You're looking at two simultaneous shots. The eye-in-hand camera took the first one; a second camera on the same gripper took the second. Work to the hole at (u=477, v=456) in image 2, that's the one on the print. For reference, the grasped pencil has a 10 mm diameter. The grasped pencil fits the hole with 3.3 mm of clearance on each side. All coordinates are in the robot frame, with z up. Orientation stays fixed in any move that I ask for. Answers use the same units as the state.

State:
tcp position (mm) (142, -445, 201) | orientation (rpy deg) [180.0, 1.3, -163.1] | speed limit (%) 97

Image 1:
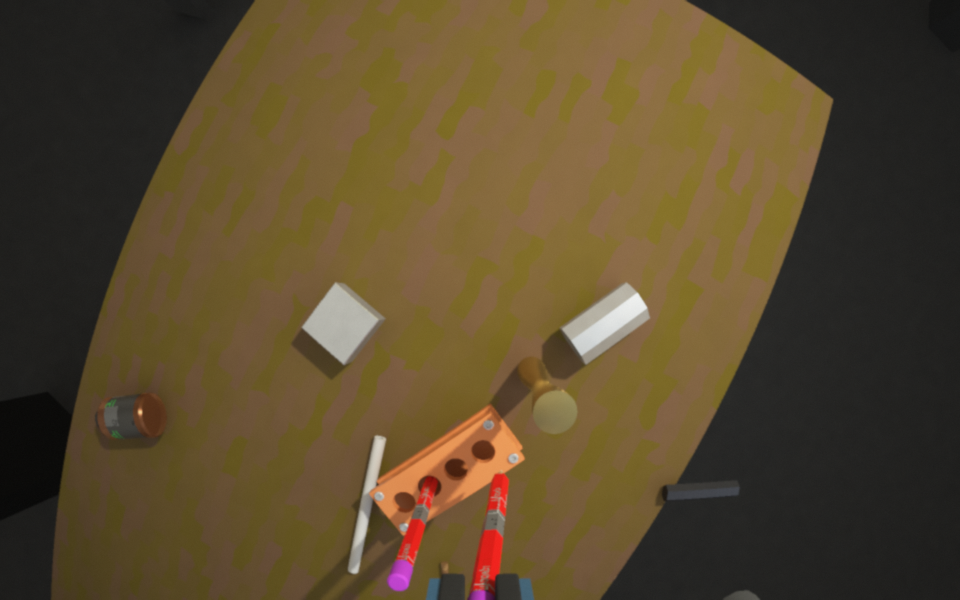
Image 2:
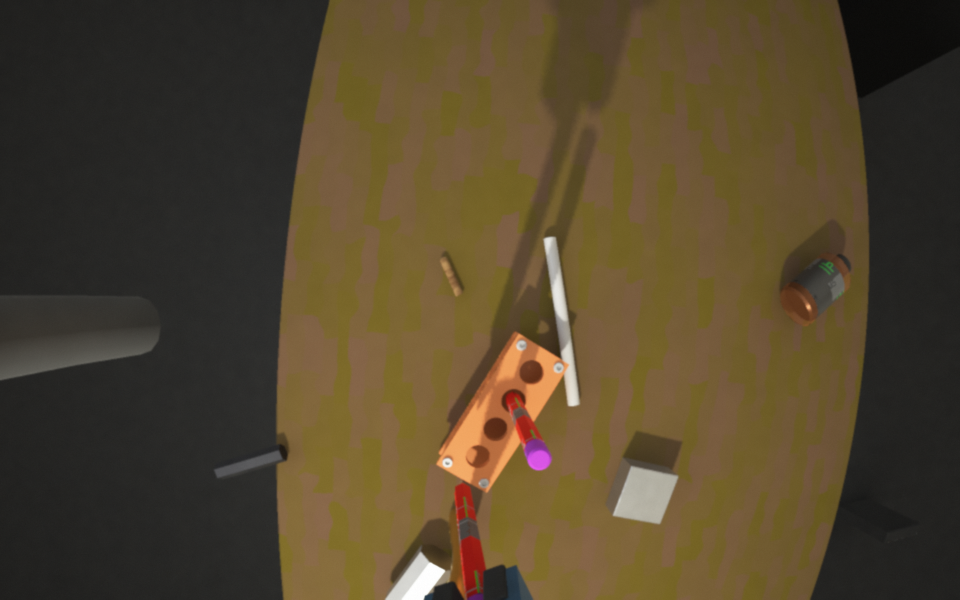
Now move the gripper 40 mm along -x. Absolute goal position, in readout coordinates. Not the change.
(102, -445, 201)
